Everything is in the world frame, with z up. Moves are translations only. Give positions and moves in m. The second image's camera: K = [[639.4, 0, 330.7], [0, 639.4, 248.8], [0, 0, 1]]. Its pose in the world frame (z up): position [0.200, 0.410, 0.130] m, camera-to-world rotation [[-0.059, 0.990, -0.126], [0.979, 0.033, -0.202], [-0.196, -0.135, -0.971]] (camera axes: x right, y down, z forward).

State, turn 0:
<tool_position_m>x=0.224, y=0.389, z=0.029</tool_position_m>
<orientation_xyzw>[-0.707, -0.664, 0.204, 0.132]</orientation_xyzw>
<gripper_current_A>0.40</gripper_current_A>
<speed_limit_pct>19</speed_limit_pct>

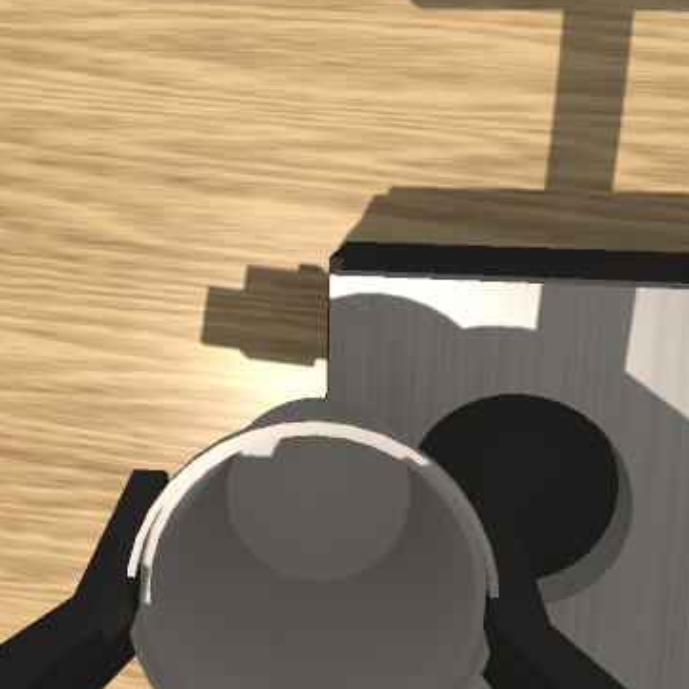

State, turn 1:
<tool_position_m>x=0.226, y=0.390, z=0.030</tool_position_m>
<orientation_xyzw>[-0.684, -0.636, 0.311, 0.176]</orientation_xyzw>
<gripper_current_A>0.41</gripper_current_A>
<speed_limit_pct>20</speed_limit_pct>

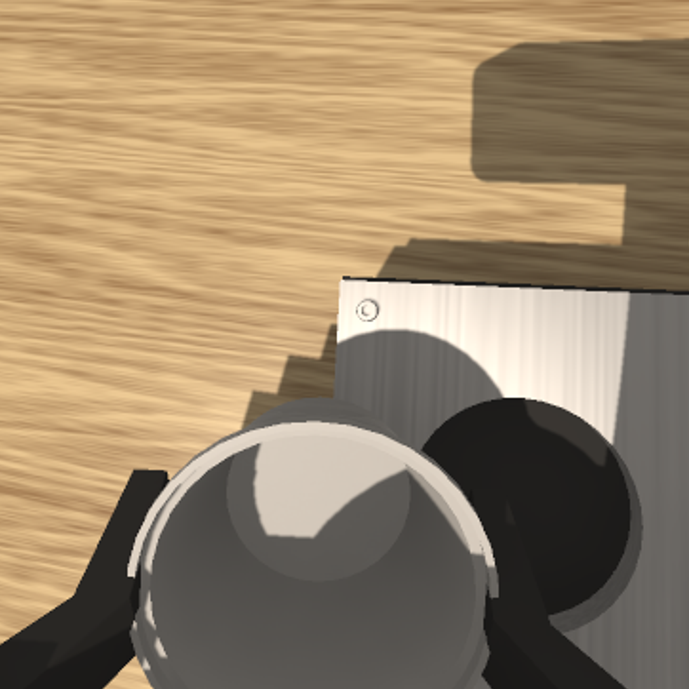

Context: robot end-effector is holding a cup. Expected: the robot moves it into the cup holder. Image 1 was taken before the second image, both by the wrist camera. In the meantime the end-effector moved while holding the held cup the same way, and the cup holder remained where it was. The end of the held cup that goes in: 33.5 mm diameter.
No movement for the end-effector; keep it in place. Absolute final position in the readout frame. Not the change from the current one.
x=0.226, y=0.390, z=0.030

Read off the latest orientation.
[-0.684, -0.636, 0.311, 0.176]
